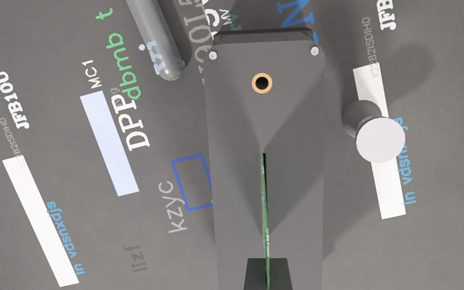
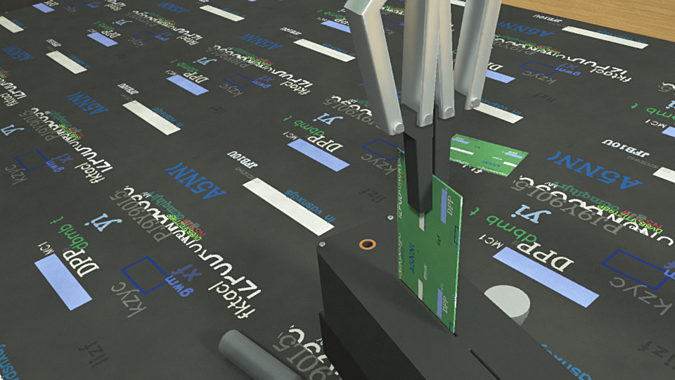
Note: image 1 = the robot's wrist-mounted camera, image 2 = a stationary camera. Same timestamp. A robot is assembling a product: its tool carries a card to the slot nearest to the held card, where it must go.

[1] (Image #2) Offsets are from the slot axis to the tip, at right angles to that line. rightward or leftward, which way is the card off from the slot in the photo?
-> leftward

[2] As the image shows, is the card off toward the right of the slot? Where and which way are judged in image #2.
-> No
